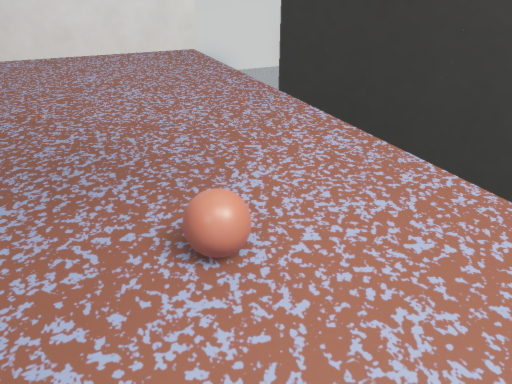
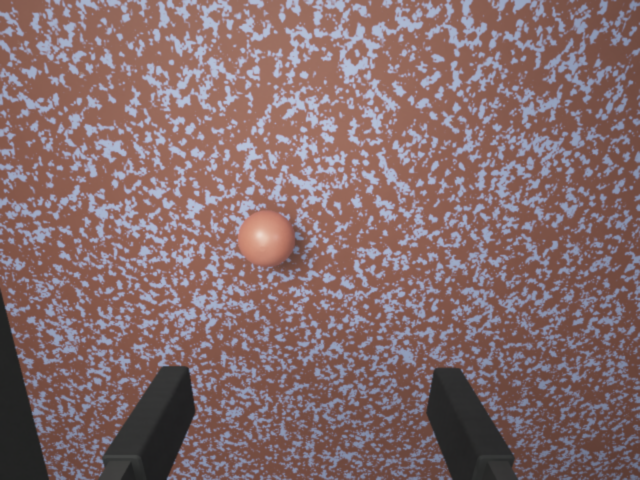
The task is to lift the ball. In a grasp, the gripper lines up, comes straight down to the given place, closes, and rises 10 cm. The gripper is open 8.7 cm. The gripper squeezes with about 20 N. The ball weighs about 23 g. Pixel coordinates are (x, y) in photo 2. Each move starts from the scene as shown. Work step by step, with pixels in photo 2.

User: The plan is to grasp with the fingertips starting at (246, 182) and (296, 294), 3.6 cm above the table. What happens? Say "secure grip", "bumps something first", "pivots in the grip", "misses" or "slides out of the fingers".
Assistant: Way in: clear.
The fingers overlap it by 0.5 cm from their tips.
They meet a corner or a slope.
That's too steep for friction to hold.
Answer: slides out of the fingers

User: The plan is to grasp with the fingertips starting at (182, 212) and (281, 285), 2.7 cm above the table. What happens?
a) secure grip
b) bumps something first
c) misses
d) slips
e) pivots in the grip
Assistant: Way in: clear.
The fingers overlap it by 1.1 cm from their tips.
They meet a corner or a slope.
That's too steep for friction to hold.
Answer: d

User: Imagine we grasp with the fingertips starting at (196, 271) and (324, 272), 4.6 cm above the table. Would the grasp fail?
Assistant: Way in: clear.
Between the pads: nothing. They close 0.5 cm short of it.
Answer: Yes
